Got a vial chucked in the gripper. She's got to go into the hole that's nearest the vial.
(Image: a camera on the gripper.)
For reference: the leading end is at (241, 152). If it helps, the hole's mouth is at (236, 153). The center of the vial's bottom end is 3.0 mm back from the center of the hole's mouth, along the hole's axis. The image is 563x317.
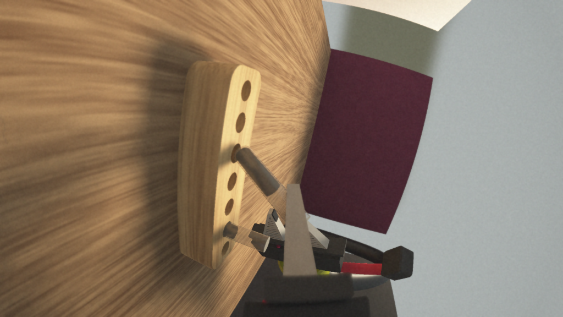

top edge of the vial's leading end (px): (246, 145)
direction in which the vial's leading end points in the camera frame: [-0.62, -0.67, 0.41]
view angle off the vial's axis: 58°
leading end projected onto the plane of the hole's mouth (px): (237, 151)
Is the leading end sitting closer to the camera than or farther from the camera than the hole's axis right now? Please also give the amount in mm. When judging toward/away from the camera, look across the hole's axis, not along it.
1 mm farther
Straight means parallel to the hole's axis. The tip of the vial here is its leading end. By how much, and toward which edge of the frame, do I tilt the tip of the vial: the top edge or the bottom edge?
29° toward the bottom edge
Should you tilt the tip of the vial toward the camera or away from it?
toward
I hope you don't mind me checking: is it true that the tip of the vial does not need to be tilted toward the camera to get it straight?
No
